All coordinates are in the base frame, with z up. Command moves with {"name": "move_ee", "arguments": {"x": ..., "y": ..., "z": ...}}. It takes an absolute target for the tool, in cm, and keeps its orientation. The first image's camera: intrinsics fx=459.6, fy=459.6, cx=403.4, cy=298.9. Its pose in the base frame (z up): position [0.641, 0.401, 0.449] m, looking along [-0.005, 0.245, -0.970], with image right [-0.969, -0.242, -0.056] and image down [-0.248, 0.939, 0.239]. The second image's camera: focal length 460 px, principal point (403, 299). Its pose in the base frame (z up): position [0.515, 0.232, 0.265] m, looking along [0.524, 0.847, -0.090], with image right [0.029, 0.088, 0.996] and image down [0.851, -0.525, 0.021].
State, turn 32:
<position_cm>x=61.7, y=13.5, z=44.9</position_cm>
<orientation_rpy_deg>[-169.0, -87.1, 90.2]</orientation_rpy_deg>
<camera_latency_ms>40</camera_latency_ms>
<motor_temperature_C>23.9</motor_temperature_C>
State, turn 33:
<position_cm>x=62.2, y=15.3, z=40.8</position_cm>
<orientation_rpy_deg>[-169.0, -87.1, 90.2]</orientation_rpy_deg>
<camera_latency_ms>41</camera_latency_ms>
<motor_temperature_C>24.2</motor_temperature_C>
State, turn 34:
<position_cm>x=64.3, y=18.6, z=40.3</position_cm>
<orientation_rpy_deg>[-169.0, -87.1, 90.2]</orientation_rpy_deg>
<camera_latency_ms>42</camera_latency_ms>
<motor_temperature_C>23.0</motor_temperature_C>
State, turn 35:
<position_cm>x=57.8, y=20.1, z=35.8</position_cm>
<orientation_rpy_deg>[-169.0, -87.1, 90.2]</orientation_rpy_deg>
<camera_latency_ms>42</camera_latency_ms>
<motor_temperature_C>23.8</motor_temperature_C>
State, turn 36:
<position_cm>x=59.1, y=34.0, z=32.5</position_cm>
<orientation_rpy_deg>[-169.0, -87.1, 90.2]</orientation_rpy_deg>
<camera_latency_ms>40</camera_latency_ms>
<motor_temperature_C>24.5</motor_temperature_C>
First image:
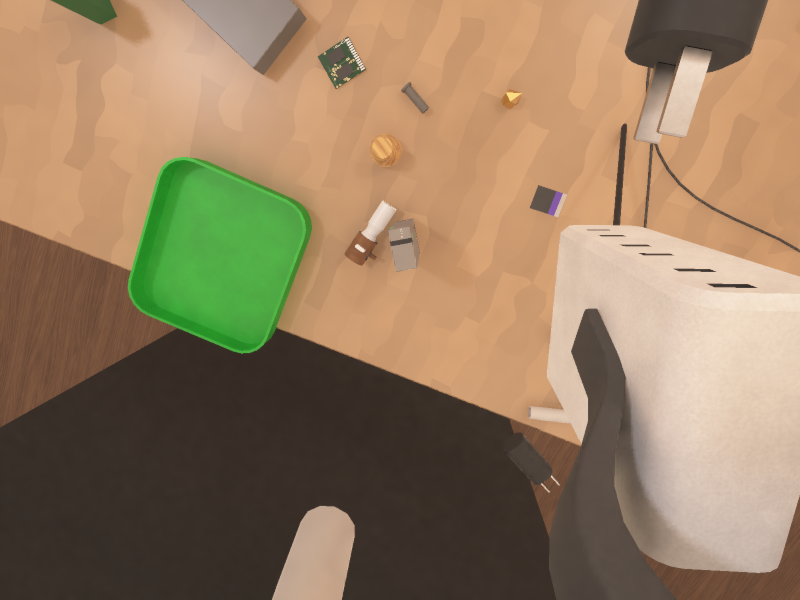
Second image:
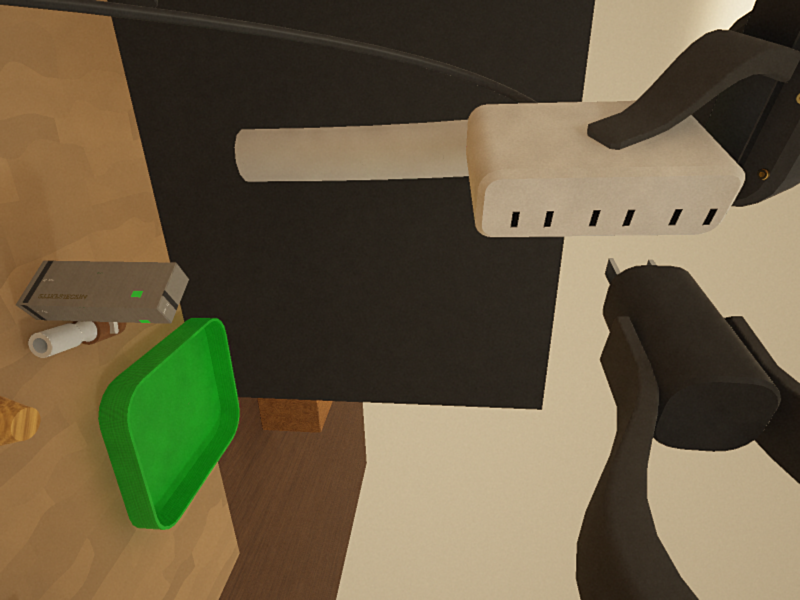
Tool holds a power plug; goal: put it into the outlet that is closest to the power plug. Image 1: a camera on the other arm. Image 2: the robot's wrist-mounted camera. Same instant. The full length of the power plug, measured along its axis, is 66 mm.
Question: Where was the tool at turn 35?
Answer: x=57.8, y=20.1, z=35.8
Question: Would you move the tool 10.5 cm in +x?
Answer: {"name": "move_ee", "arguments": {"x": 69.6, "y": 34.0, "z": 32.5}}
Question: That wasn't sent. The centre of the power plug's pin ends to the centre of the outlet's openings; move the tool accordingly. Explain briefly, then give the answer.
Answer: Now at x=59.1, y=34.0, z=32.5
Move by x=-0.7, y=2.6, z=0.1
x: 59.1 - 0.7 = 58.4
y: 34.0 + 2.6 = 36.6
z: 32.5 + 0.1 = 32.6
Answer: {"name": "move_ee", "arguments": {"x": 58.4, "y": 36.6, "z": 32.6}}
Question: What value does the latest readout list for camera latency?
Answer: 40 ms
